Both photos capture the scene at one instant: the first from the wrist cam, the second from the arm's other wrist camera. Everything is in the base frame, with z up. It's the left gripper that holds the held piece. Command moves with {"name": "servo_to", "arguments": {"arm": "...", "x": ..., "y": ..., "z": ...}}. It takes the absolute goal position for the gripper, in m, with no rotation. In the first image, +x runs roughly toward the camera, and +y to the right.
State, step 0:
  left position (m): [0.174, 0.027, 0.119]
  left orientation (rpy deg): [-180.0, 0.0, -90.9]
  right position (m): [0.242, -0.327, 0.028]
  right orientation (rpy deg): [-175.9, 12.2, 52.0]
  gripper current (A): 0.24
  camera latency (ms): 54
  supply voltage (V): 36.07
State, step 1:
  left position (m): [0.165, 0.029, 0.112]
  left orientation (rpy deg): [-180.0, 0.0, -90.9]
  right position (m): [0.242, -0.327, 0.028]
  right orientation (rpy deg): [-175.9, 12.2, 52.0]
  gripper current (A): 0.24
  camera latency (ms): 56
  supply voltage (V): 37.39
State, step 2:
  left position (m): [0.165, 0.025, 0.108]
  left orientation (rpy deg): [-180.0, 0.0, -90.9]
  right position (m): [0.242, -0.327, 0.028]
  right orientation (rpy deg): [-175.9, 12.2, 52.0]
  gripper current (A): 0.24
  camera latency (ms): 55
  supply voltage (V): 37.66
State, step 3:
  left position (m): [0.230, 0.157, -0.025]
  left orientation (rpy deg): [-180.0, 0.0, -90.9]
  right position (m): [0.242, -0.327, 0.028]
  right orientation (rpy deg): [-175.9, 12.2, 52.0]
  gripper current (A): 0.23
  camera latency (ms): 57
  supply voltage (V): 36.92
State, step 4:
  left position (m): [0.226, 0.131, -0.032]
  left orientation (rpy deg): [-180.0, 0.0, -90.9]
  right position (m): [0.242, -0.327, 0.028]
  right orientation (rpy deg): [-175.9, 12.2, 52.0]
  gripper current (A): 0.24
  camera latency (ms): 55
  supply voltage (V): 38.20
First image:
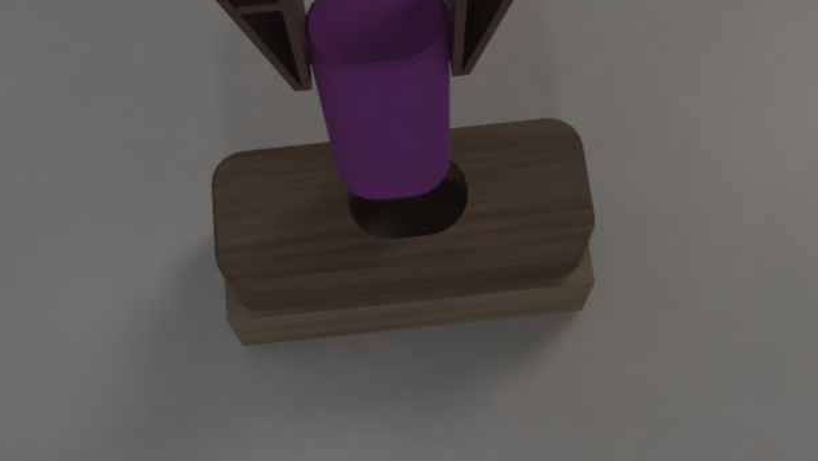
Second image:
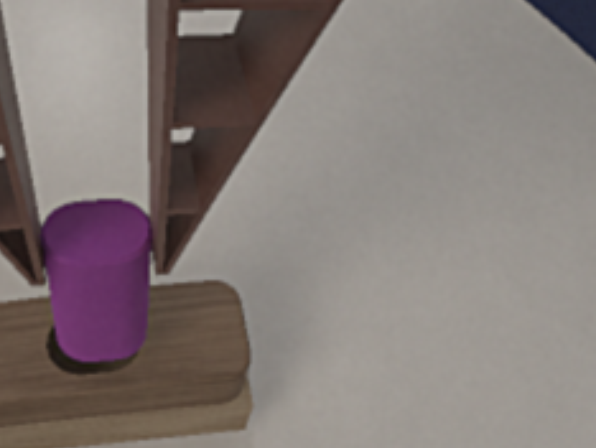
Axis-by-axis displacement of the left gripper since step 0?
[0.052, 0.104, -0.151]
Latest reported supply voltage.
38.20 V
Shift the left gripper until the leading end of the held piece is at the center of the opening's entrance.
{"name": "servo_to", "arguments": {"arm": "left", "x": 0.229, "y": 0.134, "z": -0.044}}
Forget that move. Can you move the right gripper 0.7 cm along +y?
{"name": "servo_to", "arguments": {"arm": "right", "x": 0.242, "y": -0.320, "z": 0.028}}
